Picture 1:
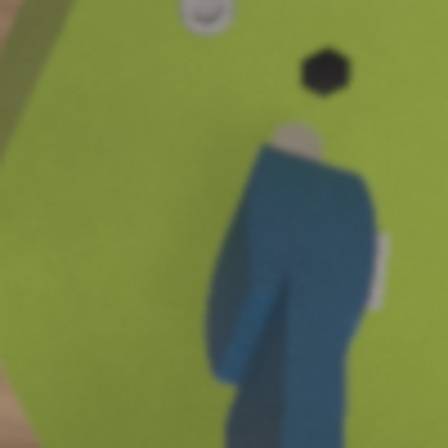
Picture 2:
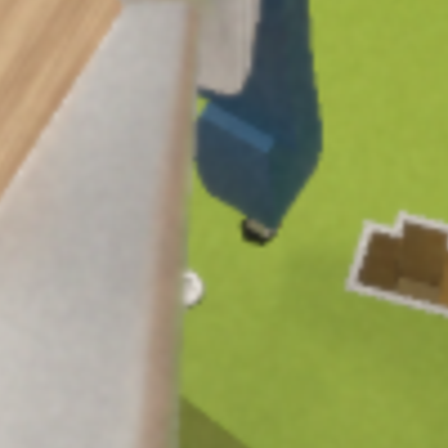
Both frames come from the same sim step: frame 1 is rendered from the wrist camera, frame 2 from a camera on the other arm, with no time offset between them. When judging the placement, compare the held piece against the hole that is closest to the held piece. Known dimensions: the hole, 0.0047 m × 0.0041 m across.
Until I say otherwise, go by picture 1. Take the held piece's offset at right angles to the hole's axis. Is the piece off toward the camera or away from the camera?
away from the camera
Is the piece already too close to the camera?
No
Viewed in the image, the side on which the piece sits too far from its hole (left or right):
Left
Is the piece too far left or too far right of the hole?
left
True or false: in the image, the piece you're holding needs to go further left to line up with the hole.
False
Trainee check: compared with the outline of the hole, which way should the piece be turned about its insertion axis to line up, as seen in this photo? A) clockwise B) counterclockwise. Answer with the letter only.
B
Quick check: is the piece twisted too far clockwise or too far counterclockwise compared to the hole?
clockwise
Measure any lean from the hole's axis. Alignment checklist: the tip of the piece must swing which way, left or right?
left
